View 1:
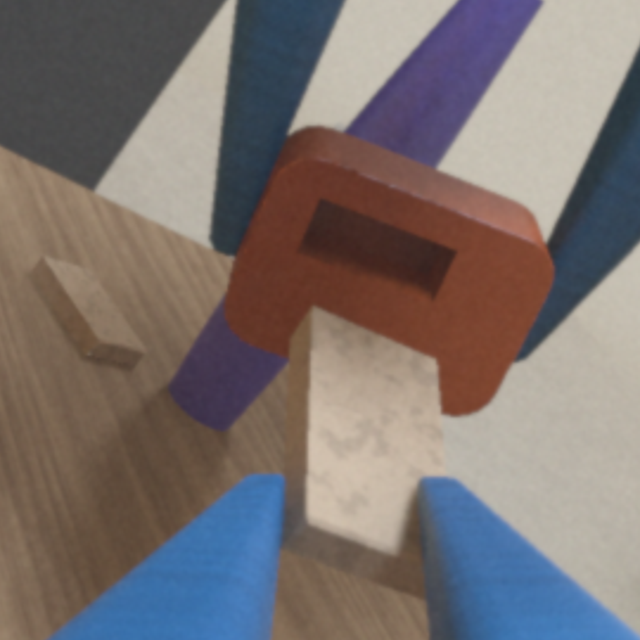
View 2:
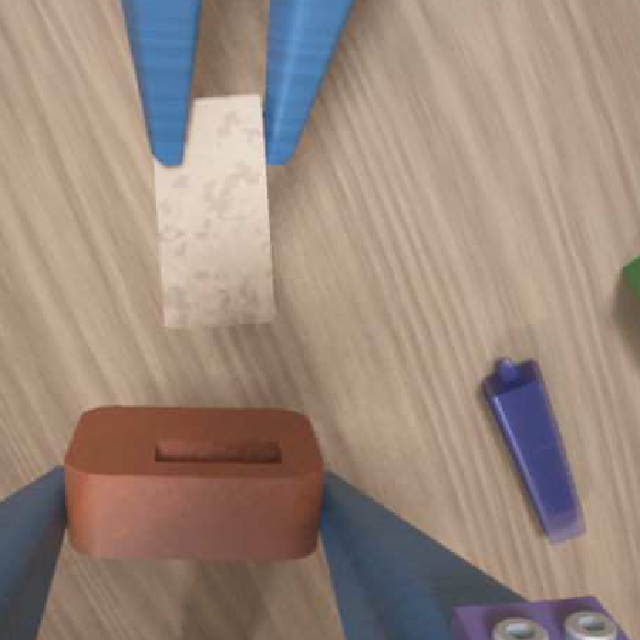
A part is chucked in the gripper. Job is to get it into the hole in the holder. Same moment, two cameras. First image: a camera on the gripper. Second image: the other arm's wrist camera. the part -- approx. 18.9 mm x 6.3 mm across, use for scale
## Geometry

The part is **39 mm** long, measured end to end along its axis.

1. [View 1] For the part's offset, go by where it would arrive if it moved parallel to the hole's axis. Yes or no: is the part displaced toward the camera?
No
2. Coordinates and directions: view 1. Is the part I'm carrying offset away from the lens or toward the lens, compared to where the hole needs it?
It's offset away from the lens.
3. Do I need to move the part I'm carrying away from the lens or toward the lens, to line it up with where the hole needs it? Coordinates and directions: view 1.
I need to move it toward the lens.
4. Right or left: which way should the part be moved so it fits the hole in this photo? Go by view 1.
right
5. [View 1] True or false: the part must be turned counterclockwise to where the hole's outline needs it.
True
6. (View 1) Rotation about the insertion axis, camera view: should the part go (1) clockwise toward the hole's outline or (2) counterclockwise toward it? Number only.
2
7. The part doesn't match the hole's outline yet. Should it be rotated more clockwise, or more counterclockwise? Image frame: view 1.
It should be rotated more counterclockwise.
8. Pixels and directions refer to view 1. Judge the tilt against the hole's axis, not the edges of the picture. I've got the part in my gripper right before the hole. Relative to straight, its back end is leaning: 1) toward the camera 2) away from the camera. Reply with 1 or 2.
2
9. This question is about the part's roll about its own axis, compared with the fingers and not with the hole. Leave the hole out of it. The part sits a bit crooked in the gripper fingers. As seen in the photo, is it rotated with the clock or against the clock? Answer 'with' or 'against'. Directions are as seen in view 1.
with
